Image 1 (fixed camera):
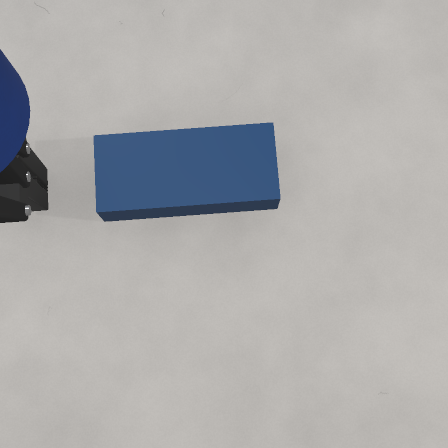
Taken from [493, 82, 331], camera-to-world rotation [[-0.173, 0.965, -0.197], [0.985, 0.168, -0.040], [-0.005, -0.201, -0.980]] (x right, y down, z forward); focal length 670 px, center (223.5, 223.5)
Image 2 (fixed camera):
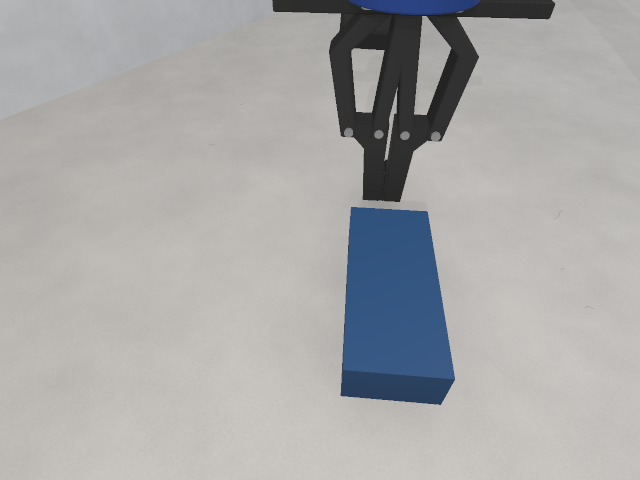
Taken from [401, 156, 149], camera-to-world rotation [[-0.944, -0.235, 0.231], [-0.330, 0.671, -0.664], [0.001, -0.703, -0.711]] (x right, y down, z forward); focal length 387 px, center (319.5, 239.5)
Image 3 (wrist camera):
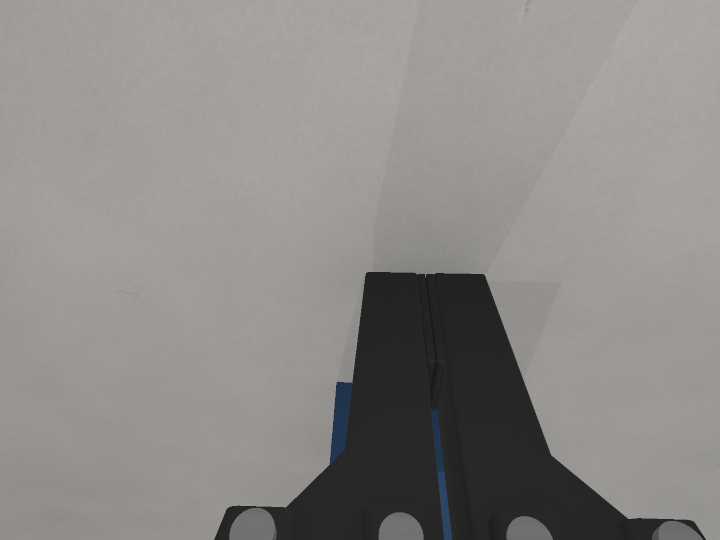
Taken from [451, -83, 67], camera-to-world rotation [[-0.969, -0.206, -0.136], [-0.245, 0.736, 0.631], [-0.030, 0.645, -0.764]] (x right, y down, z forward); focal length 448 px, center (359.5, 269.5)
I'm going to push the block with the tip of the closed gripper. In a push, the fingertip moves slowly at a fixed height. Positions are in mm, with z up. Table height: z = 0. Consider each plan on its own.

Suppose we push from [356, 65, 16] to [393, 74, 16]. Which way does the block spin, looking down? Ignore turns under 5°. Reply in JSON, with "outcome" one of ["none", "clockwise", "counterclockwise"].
{"outcome": "clockwise"}

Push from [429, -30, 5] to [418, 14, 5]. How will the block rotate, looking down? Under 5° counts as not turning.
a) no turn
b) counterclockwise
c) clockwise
a

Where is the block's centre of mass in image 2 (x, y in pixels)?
[389, 292]

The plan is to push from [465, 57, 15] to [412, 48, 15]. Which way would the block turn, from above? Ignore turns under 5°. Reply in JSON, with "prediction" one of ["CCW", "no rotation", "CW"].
{"prediction": "no rotation"}

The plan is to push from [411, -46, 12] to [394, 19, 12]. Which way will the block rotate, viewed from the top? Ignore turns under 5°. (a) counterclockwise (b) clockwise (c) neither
b

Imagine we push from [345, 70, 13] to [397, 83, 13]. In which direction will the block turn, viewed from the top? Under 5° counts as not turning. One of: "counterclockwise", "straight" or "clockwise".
clockwise

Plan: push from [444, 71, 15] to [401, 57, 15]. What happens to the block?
It slides, and turns counterclockwise by about 30° (seen from above).

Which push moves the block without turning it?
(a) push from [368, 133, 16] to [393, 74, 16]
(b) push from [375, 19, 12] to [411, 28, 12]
(a)

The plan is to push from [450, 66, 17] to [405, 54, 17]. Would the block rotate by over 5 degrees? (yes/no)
yes

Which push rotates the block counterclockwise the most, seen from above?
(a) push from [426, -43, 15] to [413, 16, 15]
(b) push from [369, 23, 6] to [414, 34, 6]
(b)
